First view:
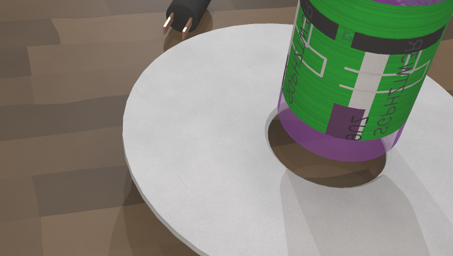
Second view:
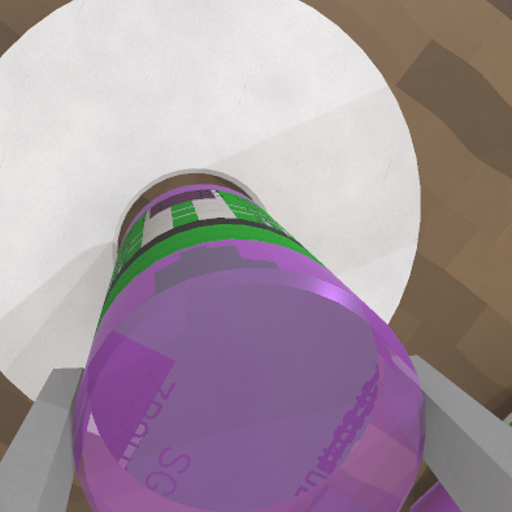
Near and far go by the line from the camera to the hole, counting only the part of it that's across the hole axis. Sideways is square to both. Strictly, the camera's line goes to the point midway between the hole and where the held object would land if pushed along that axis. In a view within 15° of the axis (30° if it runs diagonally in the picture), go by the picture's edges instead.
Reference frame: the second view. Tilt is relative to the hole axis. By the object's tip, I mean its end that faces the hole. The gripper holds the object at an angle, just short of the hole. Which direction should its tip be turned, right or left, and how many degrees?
Left, 4 degrees
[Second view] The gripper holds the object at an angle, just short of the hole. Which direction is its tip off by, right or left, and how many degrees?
Right, 4 degrees
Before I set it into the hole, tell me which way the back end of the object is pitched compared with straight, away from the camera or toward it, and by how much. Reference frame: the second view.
Toward the camera by 3°
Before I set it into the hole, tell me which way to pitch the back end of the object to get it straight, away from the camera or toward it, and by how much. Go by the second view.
Away from the camera by 3°
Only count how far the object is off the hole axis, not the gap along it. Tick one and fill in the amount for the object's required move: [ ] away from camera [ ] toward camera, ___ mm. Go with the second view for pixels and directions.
Toward camera, 1.0 mm
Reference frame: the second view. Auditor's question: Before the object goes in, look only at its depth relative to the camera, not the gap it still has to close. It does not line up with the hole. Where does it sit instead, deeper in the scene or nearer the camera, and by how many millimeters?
Deeper in the scene, 1.0 mm
